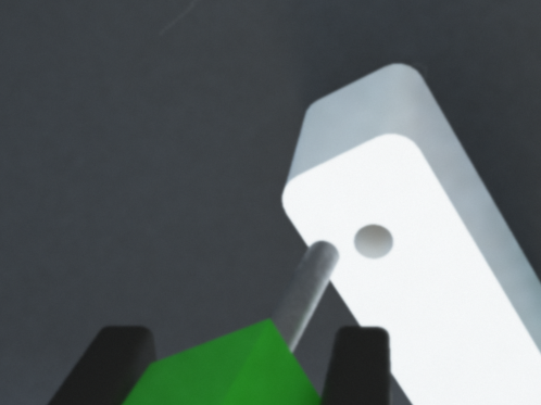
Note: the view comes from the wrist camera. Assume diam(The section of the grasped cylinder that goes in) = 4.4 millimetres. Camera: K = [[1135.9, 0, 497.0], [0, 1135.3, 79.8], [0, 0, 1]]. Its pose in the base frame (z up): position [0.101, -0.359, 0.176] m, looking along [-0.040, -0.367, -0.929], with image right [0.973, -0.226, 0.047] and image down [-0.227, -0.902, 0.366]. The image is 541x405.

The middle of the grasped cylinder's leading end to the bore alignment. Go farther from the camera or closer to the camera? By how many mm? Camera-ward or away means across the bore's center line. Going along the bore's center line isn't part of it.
4.9 mm farther
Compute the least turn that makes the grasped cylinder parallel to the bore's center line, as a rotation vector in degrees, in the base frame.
[2, 10, 0]
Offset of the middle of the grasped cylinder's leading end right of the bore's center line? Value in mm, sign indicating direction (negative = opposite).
-6.5
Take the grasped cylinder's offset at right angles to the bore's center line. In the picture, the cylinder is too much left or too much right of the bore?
Too much left
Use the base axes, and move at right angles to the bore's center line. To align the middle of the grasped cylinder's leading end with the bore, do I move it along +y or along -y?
-y
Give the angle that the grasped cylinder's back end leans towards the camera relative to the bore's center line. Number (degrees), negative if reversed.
-2
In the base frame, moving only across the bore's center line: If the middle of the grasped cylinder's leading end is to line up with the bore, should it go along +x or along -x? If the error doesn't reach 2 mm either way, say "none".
+x
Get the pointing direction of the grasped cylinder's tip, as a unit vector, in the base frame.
[0.18, -0.03, -0.98]
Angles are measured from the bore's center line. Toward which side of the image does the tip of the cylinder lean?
Right
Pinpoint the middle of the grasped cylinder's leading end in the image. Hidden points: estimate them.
(324, 252)
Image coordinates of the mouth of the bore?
(373, 241)
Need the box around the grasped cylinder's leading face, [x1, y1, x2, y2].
[312, 241, 337, 263]
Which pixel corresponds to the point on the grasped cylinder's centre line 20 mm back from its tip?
(278, 338)
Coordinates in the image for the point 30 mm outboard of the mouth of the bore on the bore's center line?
(360, 363)
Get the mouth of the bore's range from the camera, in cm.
17.0 cm
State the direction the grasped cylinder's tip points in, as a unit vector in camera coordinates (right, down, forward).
[0.13, -0.37, 0.92]
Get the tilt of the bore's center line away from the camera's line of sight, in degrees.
30
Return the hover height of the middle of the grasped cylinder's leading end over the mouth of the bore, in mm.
13.3
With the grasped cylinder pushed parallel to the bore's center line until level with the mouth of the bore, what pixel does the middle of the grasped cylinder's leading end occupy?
(333, 206)
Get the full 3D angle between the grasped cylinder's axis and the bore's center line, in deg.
10
